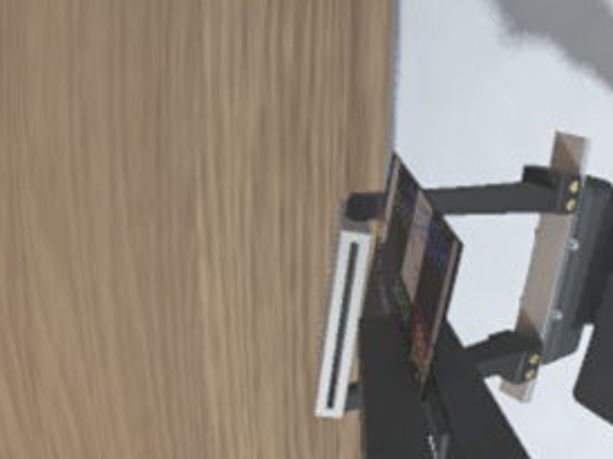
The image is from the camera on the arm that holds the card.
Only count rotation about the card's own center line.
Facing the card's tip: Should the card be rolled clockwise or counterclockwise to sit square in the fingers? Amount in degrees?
clockwise, 8°

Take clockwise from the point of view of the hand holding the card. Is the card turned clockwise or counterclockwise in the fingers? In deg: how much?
clockwise, 8°

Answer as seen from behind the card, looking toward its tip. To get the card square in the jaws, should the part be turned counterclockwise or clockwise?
counterclockwise
